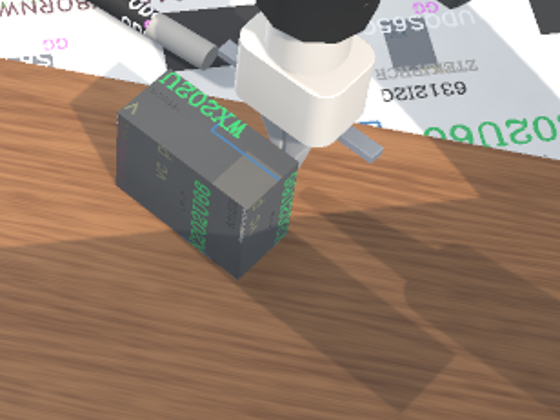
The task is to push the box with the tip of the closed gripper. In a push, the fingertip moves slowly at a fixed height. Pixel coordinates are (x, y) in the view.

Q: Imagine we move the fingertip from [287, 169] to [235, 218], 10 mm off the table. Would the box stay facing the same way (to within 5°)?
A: No
